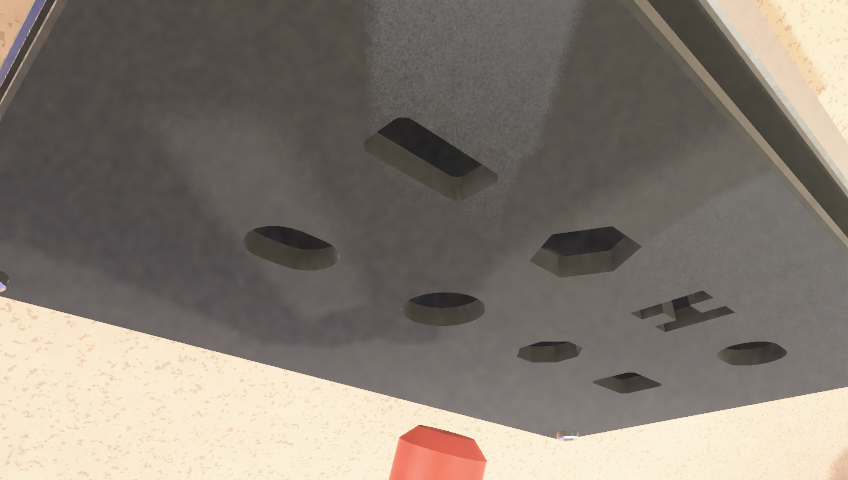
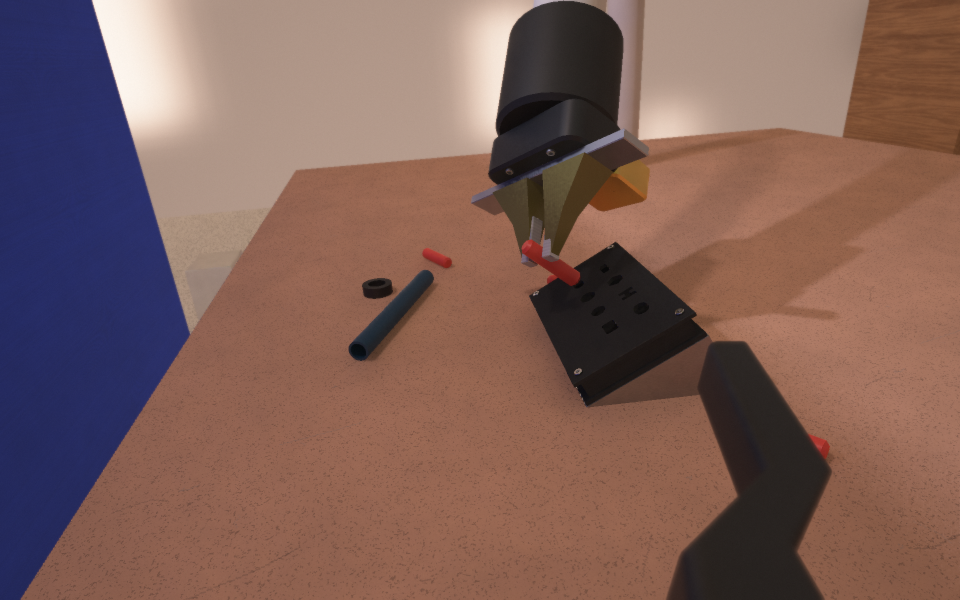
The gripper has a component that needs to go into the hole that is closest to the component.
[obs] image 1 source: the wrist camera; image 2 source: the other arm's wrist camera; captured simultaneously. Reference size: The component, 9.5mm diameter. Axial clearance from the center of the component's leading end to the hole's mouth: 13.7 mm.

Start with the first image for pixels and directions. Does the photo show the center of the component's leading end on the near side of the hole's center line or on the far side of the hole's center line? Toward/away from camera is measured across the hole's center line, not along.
far side
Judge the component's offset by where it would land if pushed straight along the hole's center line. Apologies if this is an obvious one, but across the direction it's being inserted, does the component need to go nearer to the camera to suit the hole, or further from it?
nearer
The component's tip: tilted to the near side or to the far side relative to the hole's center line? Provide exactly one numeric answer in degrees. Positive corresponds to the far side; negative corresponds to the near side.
-16
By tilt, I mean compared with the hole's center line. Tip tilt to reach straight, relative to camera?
16° away from the camera.
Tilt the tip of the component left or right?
Left
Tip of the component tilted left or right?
Right
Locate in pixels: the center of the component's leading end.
[446, 432]
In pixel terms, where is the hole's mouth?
[443, 310]
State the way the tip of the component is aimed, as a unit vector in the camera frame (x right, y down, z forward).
[0.24, -0.94, 0.22]
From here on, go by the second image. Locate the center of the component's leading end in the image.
[576, 280]
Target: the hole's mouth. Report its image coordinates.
[587, 297]
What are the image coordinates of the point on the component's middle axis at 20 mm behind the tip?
[551, 262]
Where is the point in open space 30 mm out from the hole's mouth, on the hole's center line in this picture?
[564, 257]
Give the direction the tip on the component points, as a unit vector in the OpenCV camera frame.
[0.80, 0.50, 0.33]
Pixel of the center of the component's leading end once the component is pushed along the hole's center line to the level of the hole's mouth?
[587, 297]
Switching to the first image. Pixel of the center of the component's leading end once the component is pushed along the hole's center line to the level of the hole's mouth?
[444, 312]
